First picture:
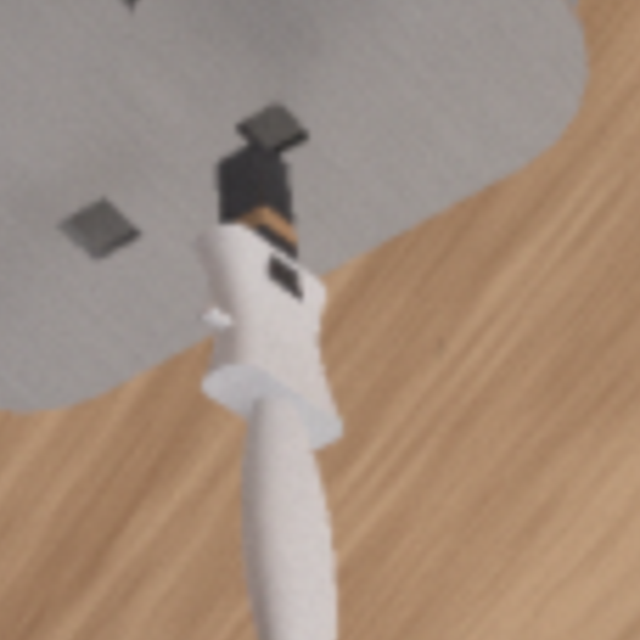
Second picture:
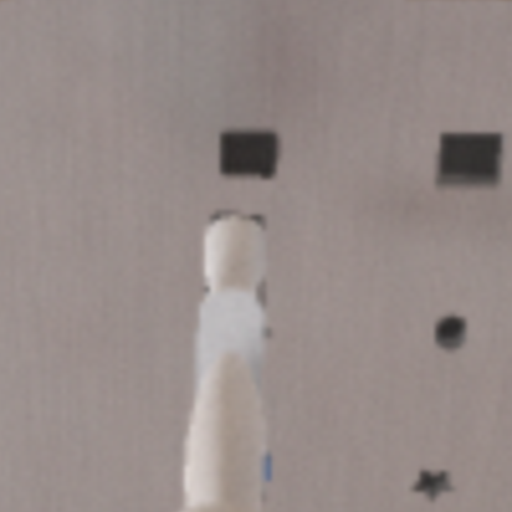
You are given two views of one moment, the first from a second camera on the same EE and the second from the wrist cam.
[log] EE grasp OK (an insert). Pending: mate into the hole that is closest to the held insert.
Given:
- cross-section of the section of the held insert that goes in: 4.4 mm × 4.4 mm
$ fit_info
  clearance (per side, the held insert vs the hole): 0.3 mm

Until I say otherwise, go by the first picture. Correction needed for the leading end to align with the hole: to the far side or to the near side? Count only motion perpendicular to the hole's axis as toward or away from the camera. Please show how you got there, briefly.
The first picture: leading end at (251, 162), hole at (272, 132)
The second picture: leading end at (237, 236), hole at (249, 154)
Let g be the gap along the axis, d the offset away from the first picture's camera, and s the offset to the right in the first picture
s ≈ -1.5 mm
In the first picture it looks 2.6 mm out along the axis: 0.64 g + 0.77 d + 0.01 s = 2.6
In the second picture it looks 6.8 mm out along the axis: 0.57 g - 0.62 d - 0.54 s = 6.8
Solving: g = 7.5 mm, d = -2.8 mm
Answer: far side
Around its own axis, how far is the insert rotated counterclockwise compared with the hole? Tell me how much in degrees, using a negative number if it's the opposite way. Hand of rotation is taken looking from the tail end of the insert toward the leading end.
1
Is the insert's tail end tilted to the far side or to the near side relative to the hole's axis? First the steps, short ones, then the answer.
Leading end at (251, 162)
30 mm back along its center line: (282, 495)
If it were straight, that would be at (224, 454)
The difference has a component of 46.0 px to the far side
At about 10.06 px/mm, that's 46.0 / 10.06 = 4.6 mm
Its tail end leans asin(4.6 / 30) = 9° that way, so its leading end points to the near side
Answer: far side
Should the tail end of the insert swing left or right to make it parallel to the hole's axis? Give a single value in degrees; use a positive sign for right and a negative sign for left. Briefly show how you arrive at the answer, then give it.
Leading end at (251, 162)
30 mm back along its center line: (282, 495)
If it were straight, that would be at (224, 454)
The difference has a component of 61.9 px right
At about 14.71 px/mm, that's 61.9 / 14.71 = 4.2 mm
Its tail end leans asin(4.2 / 30) = 8° that way, so its leading end points left
Answer: -8
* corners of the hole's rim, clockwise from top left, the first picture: (231, 126), (278, 100), (313, 137), (267, 163)
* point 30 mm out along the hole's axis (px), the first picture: (250, 400)
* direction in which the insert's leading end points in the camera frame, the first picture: [-0.17, -0.66, 0.73]
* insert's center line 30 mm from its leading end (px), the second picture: (227, 426)
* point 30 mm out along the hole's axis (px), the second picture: (242, 392)
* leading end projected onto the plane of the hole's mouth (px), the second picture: (239, 183)
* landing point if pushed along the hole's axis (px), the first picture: (257, 104)
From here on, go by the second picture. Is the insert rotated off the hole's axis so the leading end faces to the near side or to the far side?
far side
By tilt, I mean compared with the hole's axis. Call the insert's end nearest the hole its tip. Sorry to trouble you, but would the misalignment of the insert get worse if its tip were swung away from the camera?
Yes
